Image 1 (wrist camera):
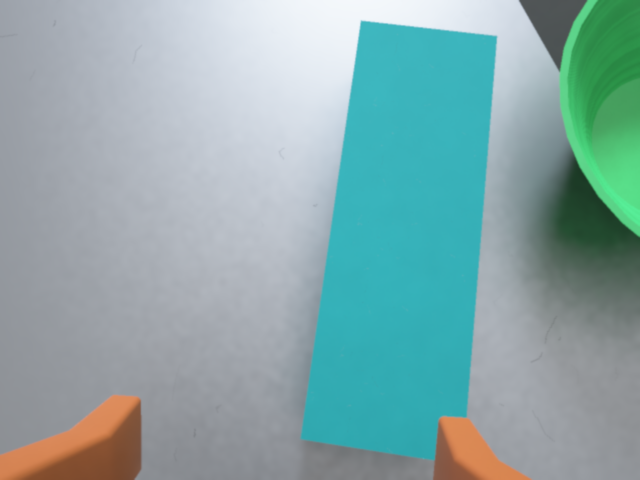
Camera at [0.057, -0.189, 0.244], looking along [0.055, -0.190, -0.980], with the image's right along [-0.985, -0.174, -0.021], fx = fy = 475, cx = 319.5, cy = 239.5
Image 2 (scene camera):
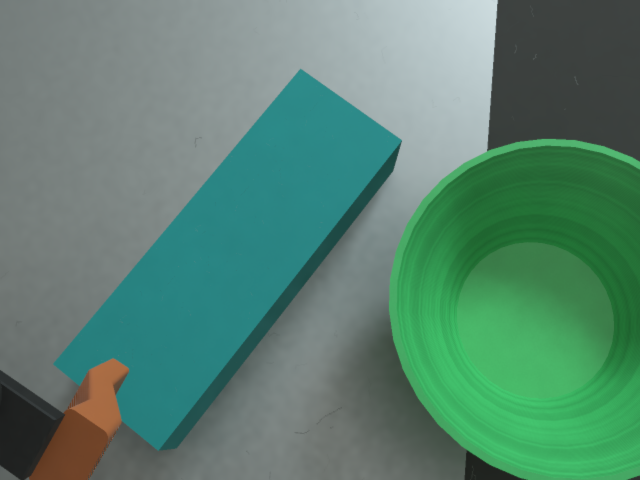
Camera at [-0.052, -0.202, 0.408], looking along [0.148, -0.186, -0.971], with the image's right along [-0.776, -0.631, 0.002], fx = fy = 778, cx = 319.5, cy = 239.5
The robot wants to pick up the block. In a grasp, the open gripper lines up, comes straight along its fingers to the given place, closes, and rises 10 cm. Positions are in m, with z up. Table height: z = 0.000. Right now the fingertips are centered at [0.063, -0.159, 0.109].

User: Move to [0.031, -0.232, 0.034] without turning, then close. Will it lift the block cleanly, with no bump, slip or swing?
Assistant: Yes

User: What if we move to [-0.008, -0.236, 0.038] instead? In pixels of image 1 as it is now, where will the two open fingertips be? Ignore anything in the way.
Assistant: [402, 249] and [584, 259]

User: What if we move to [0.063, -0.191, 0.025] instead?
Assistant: [230, 323] and [403, 334]

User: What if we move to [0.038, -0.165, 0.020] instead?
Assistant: [275, 390] and [450, 401]

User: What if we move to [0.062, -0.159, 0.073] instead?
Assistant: [186, 414] and [417, 429]
